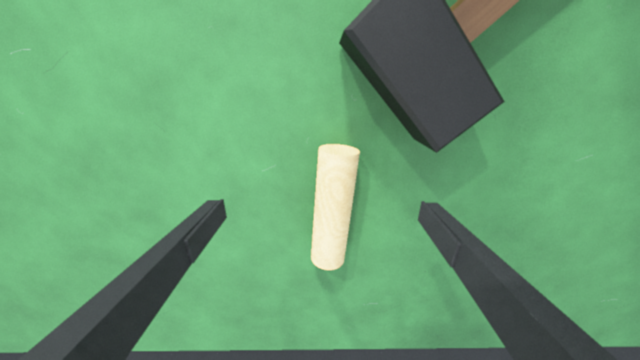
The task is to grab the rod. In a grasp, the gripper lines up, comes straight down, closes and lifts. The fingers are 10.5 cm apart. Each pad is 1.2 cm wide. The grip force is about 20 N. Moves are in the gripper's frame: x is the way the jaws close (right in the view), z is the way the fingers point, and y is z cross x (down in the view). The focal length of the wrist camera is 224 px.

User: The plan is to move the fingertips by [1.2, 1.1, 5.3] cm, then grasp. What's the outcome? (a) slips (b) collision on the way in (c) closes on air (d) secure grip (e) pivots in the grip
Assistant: a

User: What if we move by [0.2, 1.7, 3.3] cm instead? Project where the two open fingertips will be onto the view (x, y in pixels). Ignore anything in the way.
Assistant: [250, 205] and [399, 207]

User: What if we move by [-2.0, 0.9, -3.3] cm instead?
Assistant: [151, 266] and [399, 270]

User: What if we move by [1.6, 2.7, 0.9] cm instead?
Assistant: [262, 239] and [430, 241]

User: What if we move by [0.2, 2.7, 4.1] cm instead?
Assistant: [255, 212] and [393, 213]

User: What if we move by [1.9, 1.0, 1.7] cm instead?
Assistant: [269, 208] and [436, 210]

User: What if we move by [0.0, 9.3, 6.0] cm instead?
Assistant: [266, 261] and [376, 263]

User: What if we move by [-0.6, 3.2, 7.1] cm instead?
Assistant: [256, 198] and [373, 200]

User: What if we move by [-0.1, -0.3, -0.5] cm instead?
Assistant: [218, 208] and [421, 210]
